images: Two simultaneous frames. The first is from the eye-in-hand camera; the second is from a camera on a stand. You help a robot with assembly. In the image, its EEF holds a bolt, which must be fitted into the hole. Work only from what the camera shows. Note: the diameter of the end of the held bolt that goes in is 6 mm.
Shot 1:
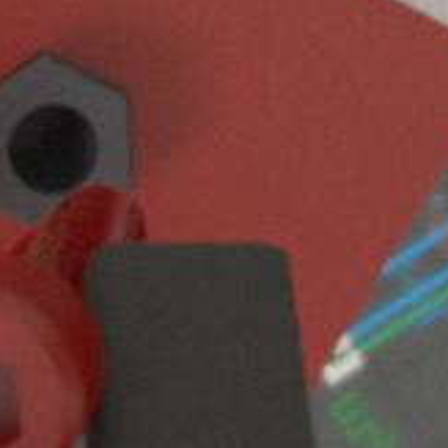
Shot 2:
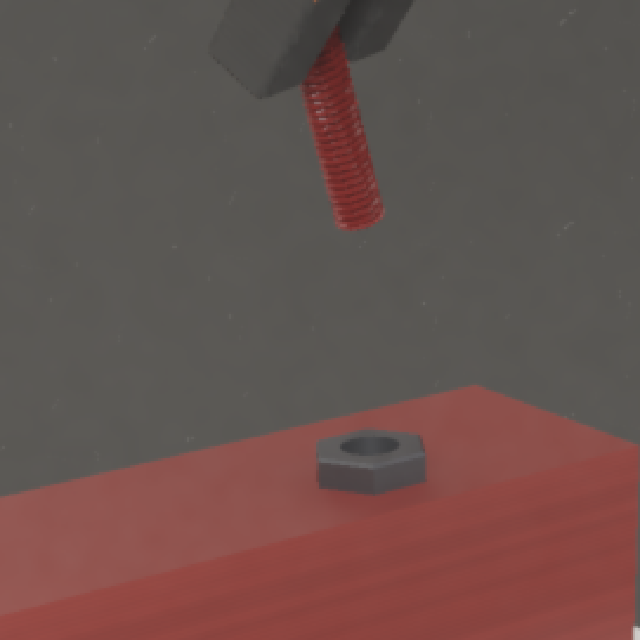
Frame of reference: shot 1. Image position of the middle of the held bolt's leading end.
(100, 231)
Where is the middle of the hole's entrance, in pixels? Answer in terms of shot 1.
(53, 149)
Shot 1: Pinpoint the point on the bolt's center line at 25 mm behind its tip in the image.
(9, 343)
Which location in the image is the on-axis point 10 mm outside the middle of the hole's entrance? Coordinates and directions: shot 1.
(68, 174)
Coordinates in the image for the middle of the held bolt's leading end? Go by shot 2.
(360, 219)
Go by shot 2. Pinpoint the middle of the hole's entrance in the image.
(370, 445)
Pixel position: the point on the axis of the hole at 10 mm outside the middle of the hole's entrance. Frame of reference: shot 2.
(366, 365)
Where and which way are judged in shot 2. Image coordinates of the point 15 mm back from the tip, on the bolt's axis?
(328, 96)
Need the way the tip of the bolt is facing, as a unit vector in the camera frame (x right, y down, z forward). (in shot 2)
[0.25, 0.73, 0.63]
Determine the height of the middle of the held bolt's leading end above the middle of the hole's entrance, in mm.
27.4 mm
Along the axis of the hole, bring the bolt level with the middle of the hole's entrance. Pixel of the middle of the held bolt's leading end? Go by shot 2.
(369, 446)
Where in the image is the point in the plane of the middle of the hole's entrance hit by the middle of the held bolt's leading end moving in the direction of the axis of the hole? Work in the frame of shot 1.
(51, 149)
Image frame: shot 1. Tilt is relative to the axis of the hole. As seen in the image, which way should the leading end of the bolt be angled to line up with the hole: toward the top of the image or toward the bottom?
top
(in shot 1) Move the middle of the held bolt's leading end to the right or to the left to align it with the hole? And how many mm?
Right, 0.1 mm
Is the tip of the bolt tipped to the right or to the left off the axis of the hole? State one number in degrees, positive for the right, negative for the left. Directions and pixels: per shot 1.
+18
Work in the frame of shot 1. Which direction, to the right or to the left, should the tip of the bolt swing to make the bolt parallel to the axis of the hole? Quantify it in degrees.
Left, 18°
